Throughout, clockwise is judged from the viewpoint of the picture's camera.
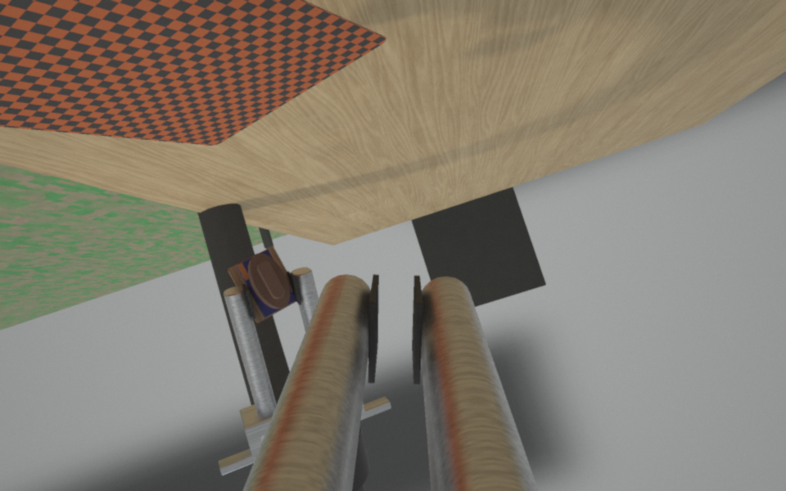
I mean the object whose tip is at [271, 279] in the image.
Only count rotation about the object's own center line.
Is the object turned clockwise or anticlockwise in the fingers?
anticlockwise
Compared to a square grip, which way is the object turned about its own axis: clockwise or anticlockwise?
anticlockwise
